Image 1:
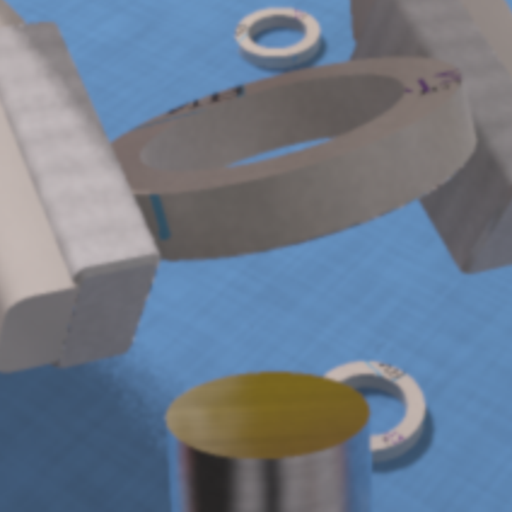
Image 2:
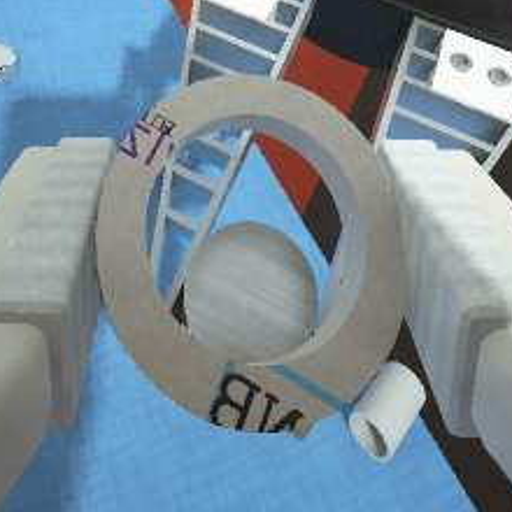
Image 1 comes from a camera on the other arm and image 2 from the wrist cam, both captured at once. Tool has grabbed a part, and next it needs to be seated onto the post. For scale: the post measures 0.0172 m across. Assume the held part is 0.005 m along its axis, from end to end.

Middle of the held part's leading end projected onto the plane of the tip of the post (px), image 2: (237, 272)
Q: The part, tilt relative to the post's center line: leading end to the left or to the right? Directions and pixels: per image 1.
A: Right
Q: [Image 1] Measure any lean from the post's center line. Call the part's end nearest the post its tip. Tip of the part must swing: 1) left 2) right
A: 1
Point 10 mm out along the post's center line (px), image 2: (255, 278)
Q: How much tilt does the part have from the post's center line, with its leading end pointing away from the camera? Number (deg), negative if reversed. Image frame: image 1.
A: 0.9
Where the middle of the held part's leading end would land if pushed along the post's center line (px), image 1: (297, 417)
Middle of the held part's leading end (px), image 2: (244, 234)
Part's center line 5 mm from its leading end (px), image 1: (272, 124)
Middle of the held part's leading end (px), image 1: (288, 183)
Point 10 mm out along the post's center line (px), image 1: (262, 299)
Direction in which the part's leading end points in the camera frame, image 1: [0.26, 0.94, 0.22]
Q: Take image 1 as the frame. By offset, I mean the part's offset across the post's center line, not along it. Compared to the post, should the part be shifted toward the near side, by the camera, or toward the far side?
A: Toward the far side, 1.3 mm.
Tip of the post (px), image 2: (250, 293)
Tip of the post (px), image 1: (267, 412)
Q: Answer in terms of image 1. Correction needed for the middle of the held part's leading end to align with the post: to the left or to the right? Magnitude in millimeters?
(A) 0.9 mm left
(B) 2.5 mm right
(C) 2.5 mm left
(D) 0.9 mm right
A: C
